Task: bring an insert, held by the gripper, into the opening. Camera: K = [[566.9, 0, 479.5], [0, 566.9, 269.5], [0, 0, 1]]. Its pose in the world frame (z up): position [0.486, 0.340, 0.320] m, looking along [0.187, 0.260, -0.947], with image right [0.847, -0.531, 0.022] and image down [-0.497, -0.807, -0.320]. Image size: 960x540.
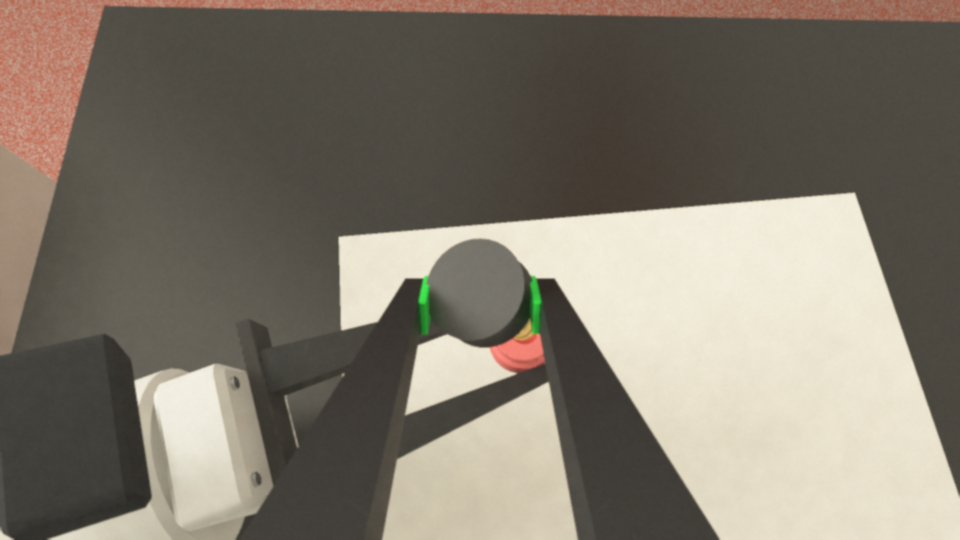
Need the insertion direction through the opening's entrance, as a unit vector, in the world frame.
[0.02, -0.01, -1.00]
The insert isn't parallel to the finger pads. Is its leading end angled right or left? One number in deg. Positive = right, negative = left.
20
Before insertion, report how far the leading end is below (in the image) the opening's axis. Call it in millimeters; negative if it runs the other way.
3
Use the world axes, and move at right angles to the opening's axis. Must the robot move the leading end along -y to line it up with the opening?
no
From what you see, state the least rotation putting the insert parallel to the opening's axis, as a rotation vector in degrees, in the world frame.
[10, 17, 0]
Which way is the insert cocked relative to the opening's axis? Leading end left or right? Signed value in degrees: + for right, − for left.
20
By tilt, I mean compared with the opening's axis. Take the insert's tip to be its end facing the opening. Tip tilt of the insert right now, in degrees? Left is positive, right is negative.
-20°
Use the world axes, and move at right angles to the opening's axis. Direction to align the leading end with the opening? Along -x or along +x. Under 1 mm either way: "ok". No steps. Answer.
+x
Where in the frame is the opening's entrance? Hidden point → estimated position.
[524, 330]
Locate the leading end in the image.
[522, 325]
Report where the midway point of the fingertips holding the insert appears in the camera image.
[480, 290]
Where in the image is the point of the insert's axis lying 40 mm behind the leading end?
[482, 295]
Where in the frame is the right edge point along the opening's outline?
[538, 330]
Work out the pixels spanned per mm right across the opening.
2.7
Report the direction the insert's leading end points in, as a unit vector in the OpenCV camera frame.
[0.34, 0.29, 0.89]
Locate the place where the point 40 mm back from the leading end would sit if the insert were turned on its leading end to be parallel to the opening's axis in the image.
[533, 292]
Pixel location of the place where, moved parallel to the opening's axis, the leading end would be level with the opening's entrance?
[518, 337]
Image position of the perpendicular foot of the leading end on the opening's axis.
[528, 317]
